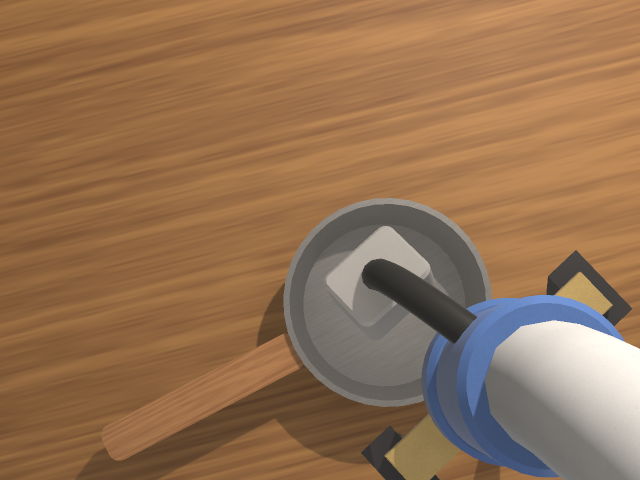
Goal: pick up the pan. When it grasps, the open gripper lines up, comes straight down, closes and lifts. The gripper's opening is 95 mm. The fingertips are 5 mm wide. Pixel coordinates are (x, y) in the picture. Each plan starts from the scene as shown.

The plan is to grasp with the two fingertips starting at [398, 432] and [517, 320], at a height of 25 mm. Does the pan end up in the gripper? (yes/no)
no

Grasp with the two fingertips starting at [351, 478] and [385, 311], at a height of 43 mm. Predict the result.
The fingers miss it, and close on air.
